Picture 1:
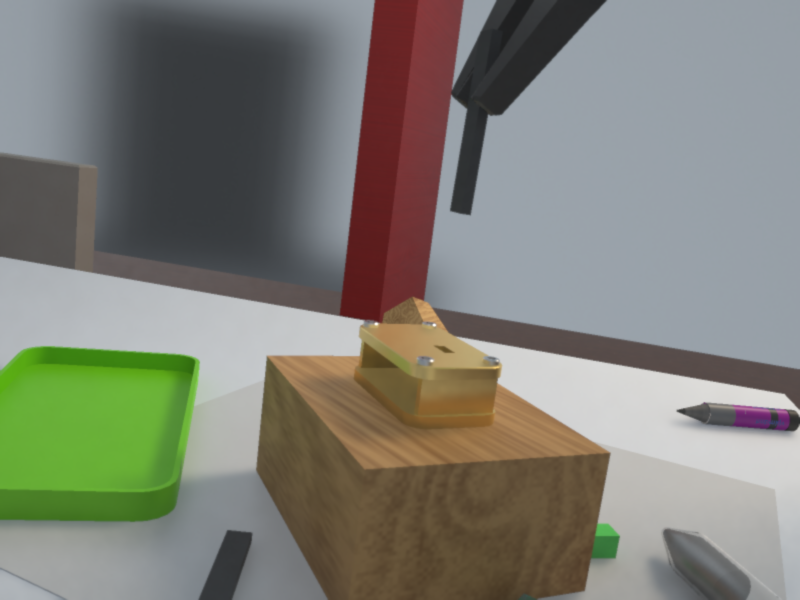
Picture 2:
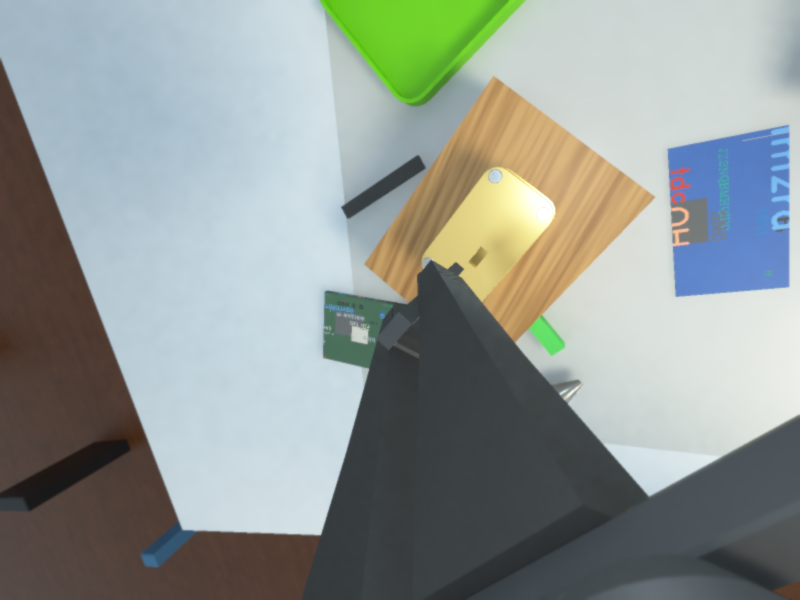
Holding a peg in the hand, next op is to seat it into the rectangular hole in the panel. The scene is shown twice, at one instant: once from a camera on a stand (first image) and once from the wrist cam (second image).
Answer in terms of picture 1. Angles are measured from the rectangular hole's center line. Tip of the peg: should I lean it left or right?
Right.
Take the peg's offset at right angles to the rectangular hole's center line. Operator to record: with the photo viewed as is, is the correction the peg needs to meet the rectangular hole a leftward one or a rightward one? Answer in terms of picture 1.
Rightward
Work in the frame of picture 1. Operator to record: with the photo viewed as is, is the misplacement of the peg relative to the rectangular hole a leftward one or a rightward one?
Leftward
